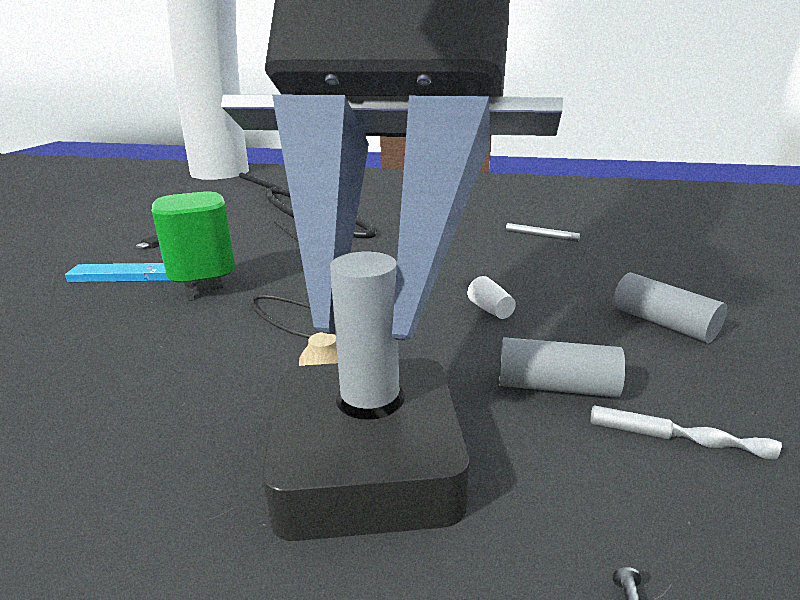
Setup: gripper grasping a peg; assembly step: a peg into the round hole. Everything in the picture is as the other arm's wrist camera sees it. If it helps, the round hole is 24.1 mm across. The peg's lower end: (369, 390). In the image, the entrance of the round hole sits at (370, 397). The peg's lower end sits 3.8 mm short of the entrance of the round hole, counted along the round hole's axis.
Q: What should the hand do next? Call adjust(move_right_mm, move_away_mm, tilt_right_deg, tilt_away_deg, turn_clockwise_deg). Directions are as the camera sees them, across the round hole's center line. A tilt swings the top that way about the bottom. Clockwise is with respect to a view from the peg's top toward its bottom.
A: adjust(0.0, -0.1, 0, 0, 0)
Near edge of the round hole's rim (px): (371, 416)
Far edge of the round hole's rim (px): (369, 380)
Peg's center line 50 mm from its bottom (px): (364, 277)
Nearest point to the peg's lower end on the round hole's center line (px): (370, 390)
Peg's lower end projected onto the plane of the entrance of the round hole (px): (370, 397)
